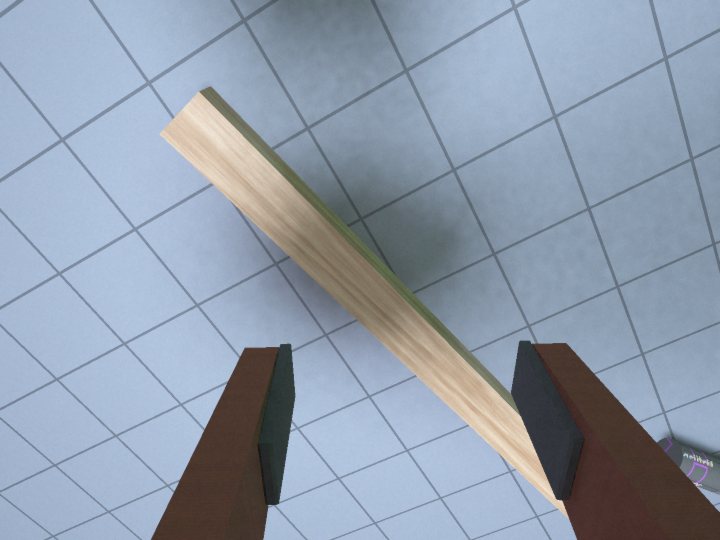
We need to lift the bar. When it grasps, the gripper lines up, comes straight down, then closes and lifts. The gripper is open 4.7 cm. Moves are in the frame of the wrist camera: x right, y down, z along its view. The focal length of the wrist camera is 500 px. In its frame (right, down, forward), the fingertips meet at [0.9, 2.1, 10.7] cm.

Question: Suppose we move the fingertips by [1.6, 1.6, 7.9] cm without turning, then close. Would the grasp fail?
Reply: Yes.

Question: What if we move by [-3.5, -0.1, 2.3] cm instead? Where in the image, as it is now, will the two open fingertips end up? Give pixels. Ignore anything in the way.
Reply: [169, 347] and [350, 344]

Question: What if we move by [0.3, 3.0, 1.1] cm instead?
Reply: [310, 488] and [511, 485]

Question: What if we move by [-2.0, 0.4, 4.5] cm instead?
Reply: [245, 354] and [400, 352]
